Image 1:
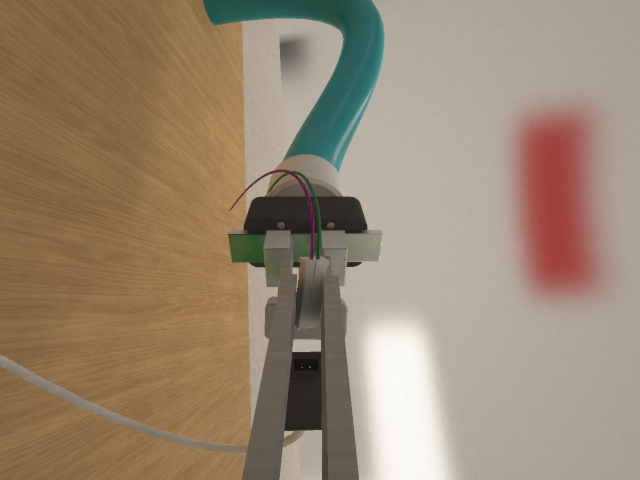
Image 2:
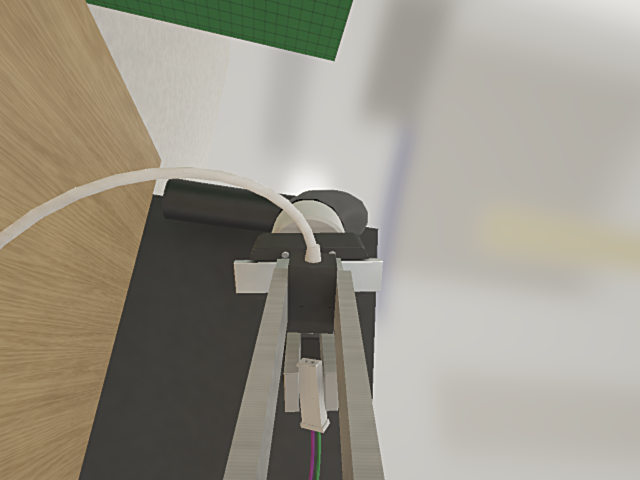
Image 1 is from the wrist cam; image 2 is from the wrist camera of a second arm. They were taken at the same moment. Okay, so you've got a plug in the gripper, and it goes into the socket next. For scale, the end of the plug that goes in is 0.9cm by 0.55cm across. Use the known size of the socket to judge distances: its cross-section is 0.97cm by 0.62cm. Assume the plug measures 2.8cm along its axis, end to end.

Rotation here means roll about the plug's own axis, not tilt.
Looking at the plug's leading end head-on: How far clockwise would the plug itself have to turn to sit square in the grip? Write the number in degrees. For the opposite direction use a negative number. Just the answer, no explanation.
-28
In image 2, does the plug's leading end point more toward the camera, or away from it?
Toward
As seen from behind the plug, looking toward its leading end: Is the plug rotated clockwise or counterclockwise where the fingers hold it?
Counterclockwise
